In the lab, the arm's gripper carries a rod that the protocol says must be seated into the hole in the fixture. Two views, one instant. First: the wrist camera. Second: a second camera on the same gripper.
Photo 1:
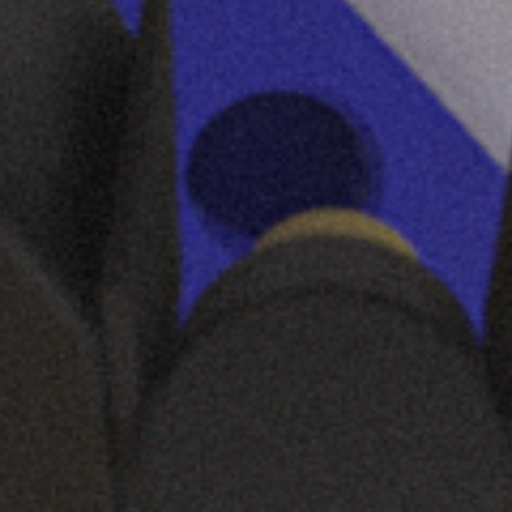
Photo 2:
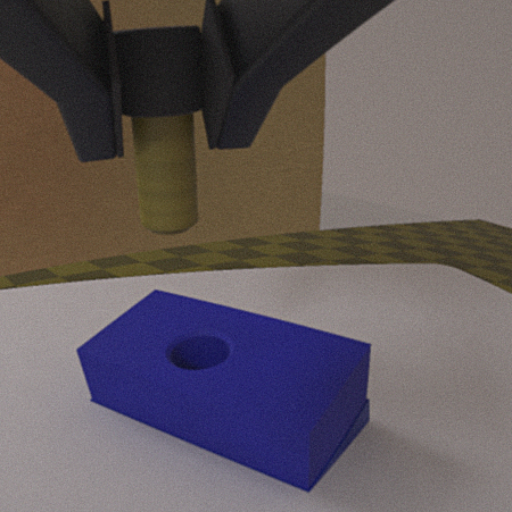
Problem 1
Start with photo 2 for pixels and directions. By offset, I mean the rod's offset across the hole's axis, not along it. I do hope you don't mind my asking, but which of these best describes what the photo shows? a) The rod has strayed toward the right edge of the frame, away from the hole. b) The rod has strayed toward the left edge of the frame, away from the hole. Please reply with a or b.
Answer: b

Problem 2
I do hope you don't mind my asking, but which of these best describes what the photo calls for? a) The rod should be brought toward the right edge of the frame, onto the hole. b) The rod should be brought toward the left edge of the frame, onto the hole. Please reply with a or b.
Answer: a

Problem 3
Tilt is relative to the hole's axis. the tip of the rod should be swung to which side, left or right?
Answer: right

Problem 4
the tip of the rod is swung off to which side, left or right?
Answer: left

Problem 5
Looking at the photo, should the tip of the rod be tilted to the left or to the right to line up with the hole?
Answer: To the right.

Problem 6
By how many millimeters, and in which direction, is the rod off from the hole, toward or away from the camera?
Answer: 4.1 mm away from the camera

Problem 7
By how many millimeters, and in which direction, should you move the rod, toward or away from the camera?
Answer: 4.1 mm toward the camera
